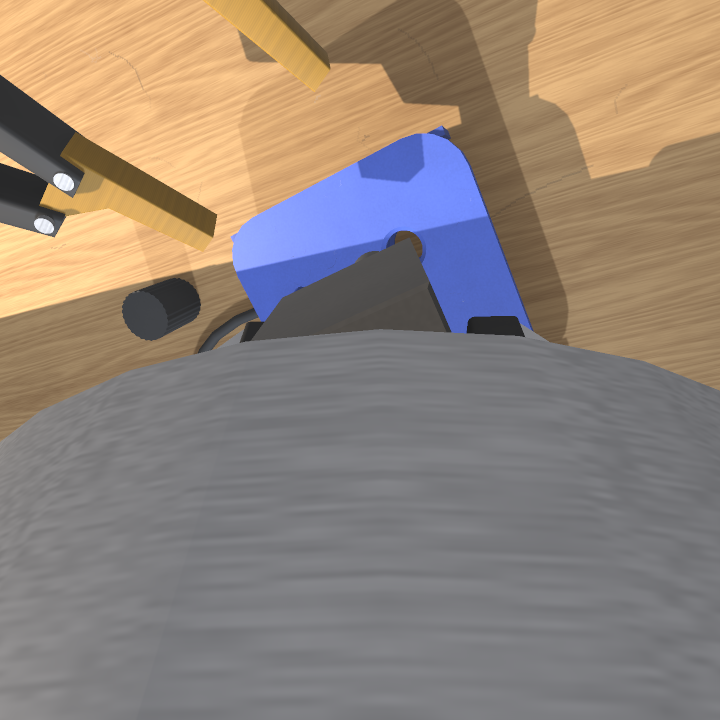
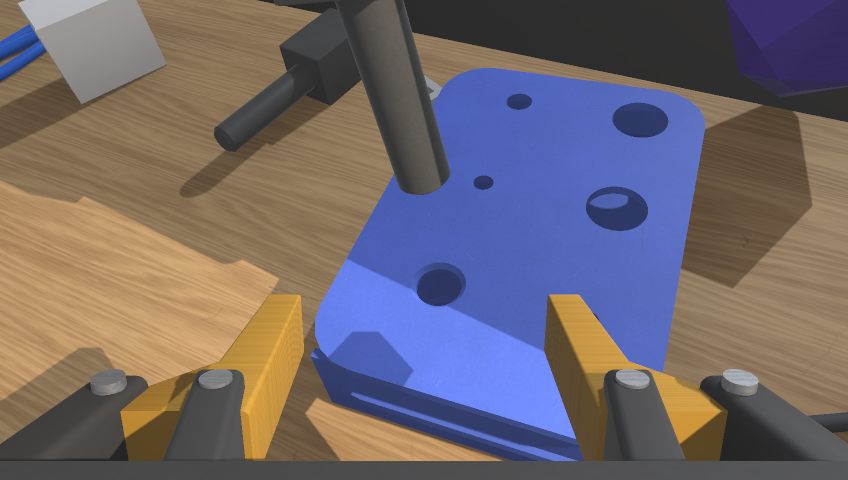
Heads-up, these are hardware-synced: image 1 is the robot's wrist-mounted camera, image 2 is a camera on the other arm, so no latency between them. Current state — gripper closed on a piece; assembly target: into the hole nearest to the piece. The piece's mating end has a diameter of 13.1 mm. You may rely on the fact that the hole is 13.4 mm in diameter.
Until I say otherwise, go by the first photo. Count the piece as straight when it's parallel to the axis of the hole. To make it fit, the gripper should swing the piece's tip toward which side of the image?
Right
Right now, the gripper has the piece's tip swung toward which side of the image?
Left
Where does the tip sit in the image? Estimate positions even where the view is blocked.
(375, 273)
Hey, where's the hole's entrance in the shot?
(403, 250)
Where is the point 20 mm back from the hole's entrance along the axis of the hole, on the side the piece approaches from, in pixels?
(393, 259)
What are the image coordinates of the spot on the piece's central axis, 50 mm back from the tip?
(374, 326)
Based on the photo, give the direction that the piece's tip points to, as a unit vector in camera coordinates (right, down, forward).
[0.03, -0.36, 0.93]
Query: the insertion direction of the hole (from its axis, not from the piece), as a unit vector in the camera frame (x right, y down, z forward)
[0.23, -0.35, 0.91]
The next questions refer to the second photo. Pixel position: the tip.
(425, 181)
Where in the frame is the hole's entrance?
(438, 284)
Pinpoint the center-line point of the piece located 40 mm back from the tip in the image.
(377, 27)
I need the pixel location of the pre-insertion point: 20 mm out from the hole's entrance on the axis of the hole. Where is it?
(431, 240)
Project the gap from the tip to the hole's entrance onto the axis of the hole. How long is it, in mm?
43 mm
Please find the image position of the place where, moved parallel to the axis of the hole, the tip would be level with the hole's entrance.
(441, 286)
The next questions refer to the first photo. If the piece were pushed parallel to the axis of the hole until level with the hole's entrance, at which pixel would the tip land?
(400, 249)
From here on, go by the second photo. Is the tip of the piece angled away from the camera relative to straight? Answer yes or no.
no
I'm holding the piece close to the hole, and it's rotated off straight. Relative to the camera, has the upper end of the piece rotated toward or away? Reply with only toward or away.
away
